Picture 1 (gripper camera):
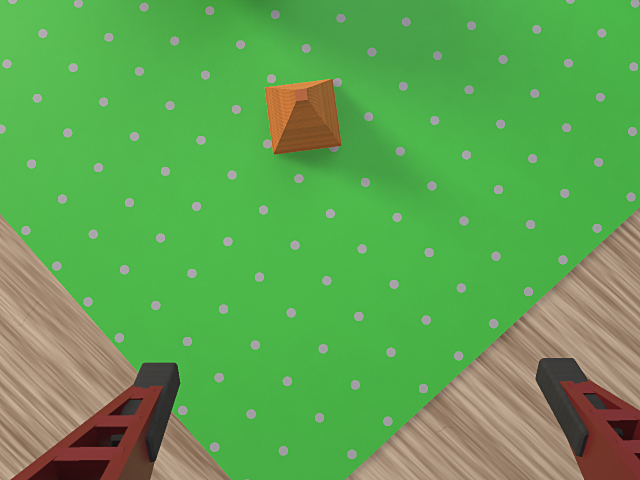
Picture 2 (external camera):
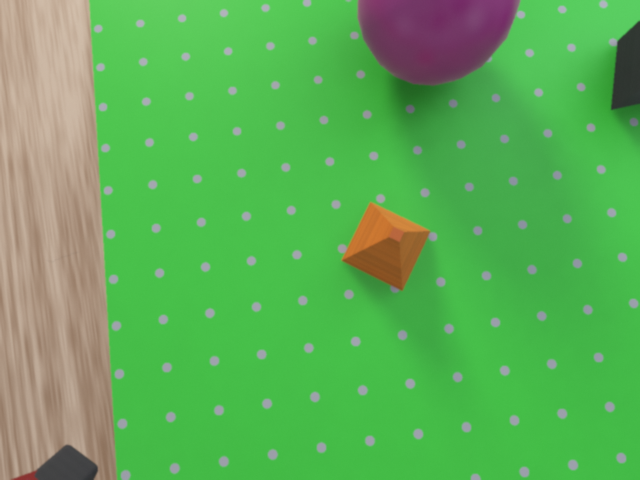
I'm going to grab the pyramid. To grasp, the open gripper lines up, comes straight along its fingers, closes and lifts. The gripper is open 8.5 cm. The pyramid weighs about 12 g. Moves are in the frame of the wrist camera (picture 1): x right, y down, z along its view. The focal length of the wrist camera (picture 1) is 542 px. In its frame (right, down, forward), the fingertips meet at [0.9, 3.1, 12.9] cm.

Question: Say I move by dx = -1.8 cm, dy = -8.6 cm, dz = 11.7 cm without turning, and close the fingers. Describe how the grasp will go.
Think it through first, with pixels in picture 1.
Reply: Open fingertips: [206, 119] and [394, 118]
Their height above the table: 0.9 cm
Way in: clear.
The fingers overlap it by 1.2 cm from their tips.
Width at the pads: 2.5 cm
Once gripped, the pads press on it about 25° from head-on.
Weight: about 12 g
Center of mass: [302, 110]
The pads can hold that.
Answer: It's held firmly, and lifts cleanly.

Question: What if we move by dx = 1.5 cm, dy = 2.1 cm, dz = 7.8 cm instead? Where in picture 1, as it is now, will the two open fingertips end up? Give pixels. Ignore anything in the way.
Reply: [272, 376] and [495, 374]

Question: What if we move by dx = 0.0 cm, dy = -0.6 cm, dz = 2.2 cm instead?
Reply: [200, 330] and [504, 327]

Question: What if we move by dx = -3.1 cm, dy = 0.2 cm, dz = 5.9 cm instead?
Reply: [134, 337] and [380, 335]

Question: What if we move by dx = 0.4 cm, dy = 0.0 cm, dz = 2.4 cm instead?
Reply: [217, 351] and [517, 348]

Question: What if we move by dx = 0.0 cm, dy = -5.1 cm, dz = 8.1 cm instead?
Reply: [233, 191] and [452, 189]

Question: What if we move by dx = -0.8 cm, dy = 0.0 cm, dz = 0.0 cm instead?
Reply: [145, 373] and [502, 368]

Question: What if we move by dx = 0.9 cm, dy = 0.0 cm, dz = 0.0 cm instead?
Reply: [218, 373] and [575, 368]
